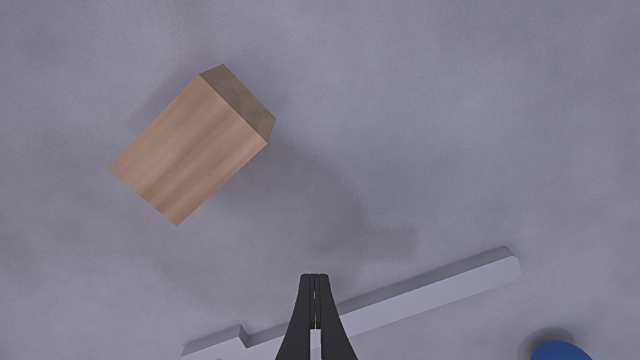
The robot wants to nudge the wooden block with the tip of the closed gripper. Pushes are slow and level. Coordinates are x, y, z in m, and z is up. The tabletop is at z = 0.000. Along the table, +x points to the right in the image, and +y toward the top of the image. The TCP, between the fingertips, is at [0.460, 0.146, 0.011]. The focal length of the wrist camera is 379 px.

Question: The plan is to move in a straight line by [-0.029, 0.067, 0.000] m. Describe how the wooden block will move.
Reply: It slides, and turns counterclockwise by about 25° (seen from above).

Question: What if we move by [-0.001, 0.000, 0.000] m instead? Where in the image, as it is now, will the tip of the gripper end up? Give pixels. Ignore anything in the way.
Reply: [311, 277]
